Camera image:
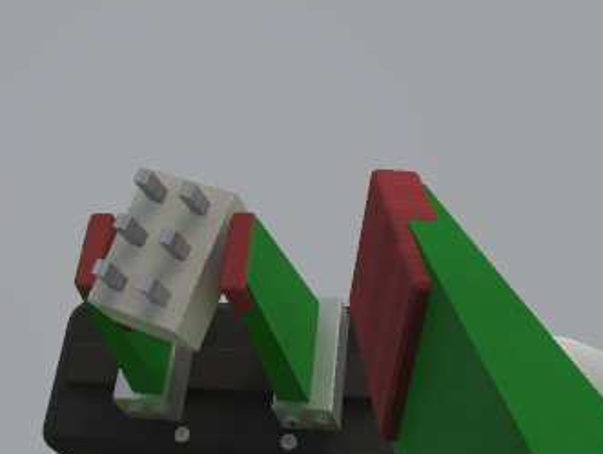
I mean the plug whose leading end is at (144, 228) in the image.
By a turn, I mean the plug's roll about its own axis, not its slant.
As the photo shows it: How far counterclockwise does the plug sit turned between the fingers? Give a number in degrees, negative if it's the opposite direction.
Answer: -17.2
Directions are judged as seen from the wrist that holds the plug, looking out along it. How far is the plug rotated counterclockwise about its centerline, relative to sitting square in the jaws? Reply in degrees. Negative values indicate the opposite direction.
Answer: 17.2
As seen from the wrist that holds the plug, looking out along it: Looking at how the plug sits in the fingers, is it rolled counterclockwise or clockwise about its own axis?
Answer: counterclockwise
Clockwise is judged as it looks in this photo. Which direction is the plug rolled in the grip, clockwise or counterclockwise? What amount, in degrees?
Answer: 17.2° clockwise
